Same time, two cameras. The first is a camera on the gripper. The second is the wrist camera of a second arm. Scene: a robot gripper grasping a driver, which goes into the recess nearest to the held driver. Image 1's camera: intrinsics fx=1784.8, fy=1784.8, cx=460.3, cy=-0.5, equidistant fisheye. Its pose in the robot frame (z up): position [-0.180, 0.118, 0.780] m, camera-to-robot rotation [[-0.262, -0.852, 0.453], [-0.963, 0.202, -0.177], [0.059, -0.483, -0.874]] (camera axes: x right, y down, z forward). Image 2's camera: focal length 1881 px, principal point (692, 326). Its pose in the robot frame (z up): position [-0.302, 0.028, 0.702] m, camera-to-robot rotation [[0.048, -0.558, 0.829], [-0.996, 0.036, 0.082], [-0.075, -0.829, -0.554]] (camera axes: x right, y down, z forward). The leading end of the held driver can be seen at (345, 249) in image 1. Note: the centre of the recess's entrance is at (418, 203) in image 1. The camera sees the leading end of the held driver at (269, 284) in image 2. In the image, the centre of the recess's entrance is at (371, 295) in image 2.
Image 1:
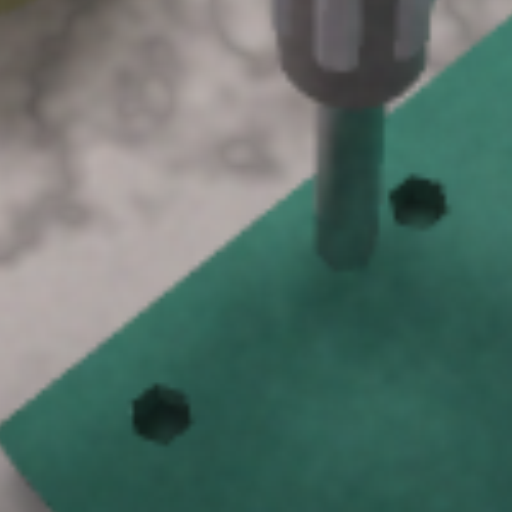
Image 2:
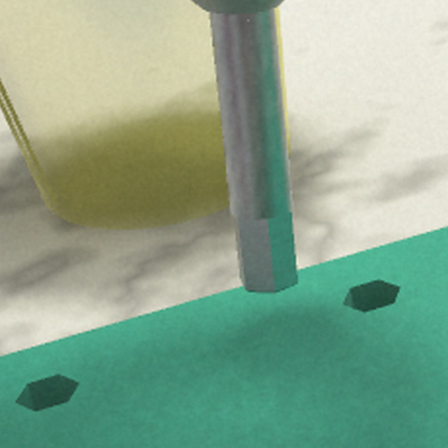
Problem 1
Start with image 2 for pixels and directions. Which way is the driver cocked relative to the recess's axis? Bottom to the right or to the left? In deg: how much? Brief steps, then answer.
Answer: Bottom at (269, 284)
30 mm back along its center line: (246, 50)
If it were straight, that would be at (217, 67)
The difference has a component of 30.4 px to the right
At about 8.69 px/mm, that's 30.4 / 8.69 = 3.5 mm
Its top leans asin(3.5 / 30) = 7° that way, so its bottom points to the left
Answer: 7 degrees left

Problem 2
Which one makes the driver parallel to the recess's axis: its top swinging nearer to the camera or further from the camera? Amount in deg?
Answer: 9 degrees nearer

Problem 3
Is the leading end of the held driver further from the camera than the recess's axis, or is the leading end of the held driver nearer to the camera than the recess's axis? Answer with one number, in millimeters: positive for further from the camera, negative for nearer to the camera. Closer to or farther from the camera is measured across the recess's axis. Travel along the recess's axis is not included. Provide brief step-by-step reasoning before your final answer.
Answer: Image 2: bottom at (269, 284), recess at (371, 295)
Image 1: bottom at (345, 249), recess at (418, 203)
Let g be the gap along the axis, d the offset away from image 2's camera, and s the offset to the right in image 2
s ≈ -12.2 mm
In image 2 it looks 3.8 mm out along the axis: 0.85 g + 0.52 d + 0.02 s = 3.8
In image 1 it looks -8.1 mm across the axis (right is positive): -0.62 d + 0.78 s = -8.1
Solving: g = 6.2 mm, d = -2.3 mm
Answer: -2.3
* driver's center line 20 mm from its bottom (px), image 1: (349, 153)
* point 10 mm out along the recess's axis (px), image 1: (421, 171)
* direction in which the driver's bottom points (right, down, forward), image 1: [-0.07, 0.64, 0.76]
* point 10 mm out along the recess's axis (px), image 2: (358, 229)
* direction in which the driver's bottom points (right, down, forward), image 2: [0.00, 0.92, 0.40]
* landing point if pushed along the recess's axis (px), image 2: (279, 325)
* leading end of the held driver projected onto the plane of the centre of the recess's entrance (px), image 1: (345, 267)
